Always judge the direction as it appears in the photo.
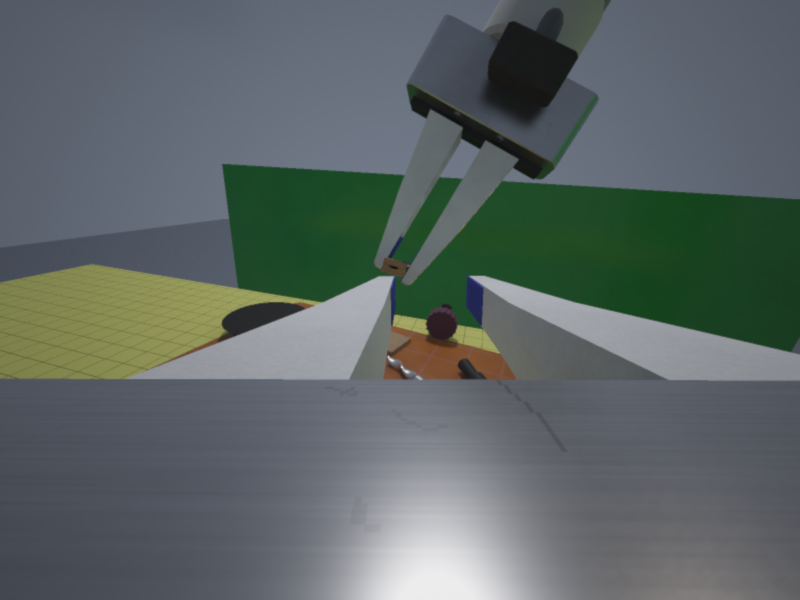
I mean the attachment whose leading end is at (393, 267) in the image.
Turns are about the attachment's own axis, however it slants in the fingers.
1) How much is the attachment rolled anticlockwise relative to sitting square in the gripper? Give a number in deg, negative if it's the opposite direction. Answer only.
14.6
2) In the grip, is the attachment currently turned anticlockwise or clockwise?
anticlockwise
